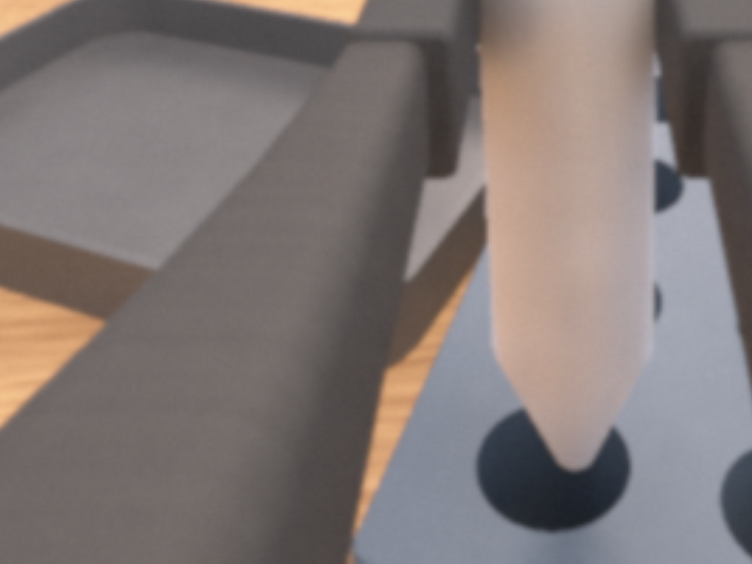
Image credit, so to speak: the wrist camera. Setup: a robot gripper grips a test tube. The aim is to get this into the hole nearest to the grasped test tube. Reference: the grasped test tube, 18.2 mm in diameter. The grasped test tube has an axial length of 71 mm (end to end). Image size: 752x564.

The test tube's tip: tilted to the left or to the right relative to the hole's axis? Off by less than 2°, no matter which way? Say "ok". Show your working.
Tip at x=575, y=454
50 mm back along its center line: x=568, y=67
If it were straight, that would be at x=576, y=77
The difference has a component of 7.9 px to the left
At about 9.65 px/mm, that's 7.9 / 9.65 = 0.8 mm
Its top leans asin(0.8 / 50) = 1° that way, so its tip points to the right
Answer: ok
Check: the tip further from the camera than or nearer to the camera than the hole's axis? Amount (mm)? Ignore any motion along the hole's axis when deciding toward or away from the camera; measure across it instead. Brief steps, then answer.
Tip at x=575, y=454, hole at x=553, y=462
Gap along the axis ≈ 3.6 mm
Pushed straight in, it lands at x=574, y=477
Its miss has a component of 14.4 px nearer to the camera
Scale that way ≈ 7.03 px/mm
Offset = 14.4 / 7.03 = 2.0 mm
Answer: nearer, 2.0 mm
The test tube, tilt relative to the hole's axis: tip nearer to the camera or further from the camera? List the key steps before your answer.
If it were straight, the test tube would be seen about 43° from end-on
It's seen about 46° from end-on
Its top leans 46 - 43 = 3° further from the camera, so its tip points nearer to the camera
Answer: nearer
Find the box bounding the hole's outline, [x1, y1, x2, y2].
[476, 402, 631, 532]
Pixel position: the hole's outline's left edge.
x=475, y=463
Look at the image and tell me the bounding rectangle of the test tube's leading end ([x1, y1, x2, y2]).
[555, 439, 594, 469]
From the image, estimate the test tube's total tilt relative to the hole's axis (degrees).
3°
